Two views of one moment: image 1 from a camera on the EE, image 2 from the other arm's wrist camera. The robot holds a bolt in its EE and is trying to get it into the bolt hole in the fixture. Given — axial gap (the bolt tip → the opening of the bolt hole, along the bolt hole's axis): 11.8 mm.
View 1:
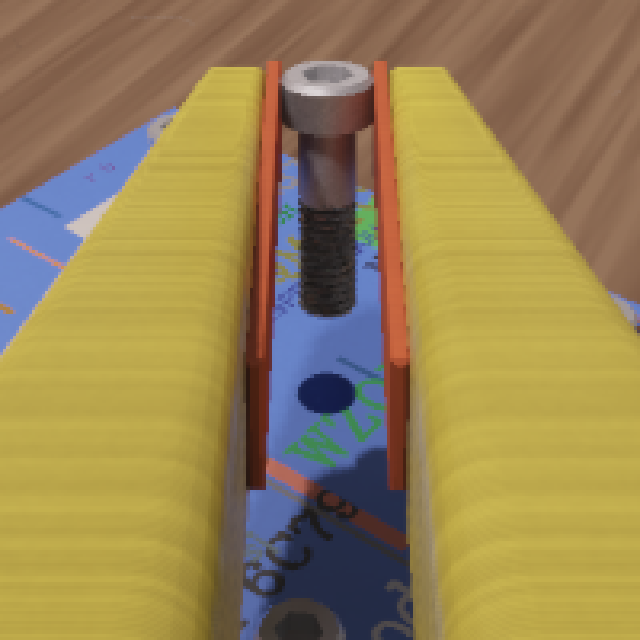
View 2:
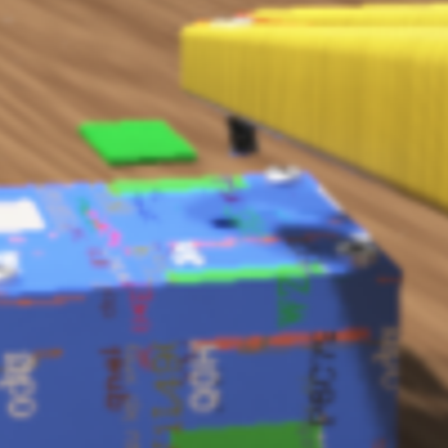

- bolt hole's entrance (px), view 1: (326, 393)
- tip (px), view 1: (327, 305)
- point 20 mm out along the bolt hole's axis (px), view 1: (326, 194)
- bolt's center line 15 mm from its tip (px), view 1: (327, 133)
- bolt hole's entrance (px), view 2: (225, 224)
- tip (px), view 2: (244, 154)
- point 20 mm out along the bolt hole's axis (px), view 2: (226, 97)
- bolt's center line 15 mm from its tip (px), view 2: (233, 55)
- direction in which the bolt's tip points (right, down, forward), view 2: [0.11, 0.94, 0.33]
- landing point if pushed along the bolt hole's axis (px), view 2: (244, 228)
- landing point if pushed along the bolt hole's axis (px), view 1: (327, 422)
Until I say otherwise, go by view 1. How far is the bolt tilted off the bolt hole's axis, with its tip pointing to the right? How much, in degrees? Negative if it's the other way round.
0
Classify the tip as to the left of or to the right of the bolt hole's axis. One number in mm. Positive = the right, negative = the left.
0.1
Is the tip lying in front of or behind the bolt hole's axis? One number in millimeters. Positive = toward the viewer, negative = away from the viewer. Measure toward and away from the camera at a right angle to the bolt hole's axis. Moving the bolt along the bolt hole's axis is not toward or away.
3.7
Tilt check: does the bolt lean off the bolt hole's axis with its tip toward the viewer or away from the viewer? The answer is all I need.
toward
